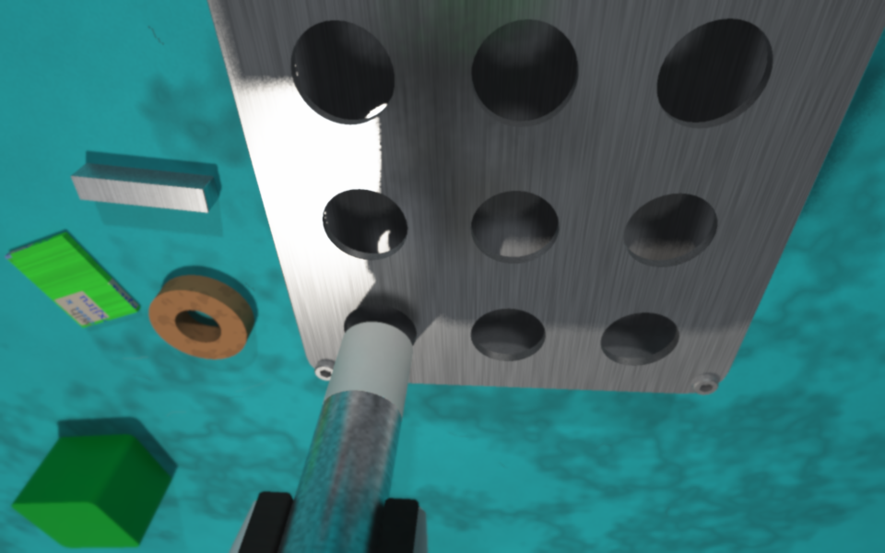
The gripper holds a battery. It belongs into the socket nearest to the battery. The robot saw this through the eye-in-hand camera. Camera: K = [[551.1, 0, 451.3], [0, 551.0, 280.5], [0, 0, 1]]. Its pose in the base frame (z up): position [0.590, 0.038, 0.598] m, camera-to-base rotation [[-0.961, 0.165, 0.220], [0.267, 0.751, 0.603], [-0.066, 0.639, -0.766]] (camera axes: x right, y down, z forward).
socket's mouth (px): (380, 331)
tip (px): (377, 346)
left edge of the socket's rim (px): (343, 323)
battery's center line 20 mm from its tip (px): (362, 410)
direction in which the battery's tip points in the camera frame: [0.07, -0.64, 0.76]
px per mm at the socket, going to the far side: 2.6
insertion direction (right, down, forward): [0.07, -0.64, 0.77]
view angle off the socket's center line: 46°
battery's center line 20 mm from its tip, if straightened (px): (362, 410)
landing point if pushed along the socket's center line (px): (381, 331)
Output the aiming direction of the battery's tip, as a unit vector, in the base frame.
[0.00, 0.00, -1.00]
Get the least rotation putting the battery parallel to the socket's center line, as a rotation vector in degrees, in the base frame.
[0, 0, 0]
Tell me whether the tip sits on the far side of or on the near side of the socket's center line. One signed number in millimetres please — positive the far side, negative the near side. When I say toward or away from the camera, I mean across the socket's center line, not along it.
0
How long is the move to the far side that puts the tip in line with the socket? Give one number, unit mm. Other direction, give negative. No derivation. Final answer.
0
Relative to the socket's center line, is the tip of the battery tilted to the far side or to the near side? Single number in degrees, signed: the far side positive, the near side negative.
0
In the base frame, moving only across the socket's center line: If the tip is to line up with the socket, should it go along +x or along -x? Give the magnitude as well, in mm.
0 mm
